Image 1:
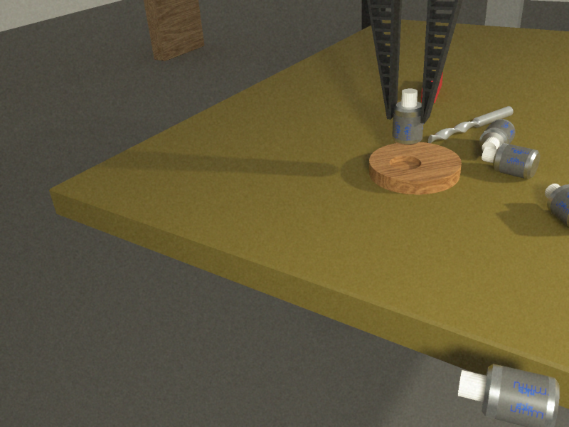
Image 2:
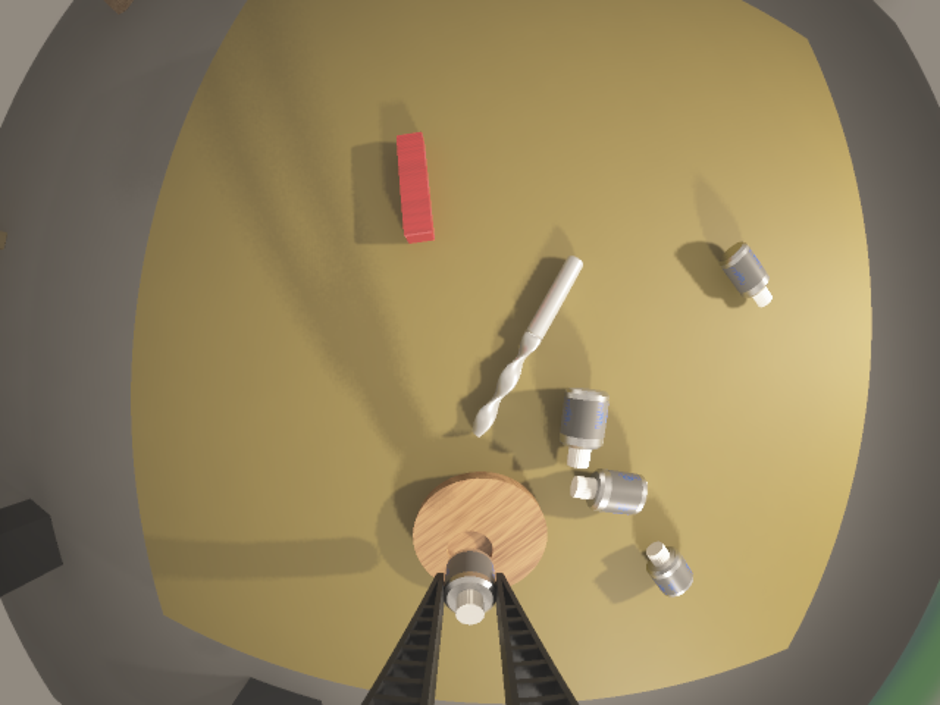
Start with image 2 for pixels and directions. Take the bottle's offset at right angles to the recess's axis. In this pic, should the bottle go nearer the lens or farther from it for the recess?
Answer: Farther
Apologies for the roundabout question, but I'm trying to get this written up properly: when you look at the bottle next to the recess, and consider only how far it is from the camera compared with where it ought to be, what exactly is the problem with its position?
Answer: It's too close to the camera
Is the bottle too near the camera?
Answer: Yes
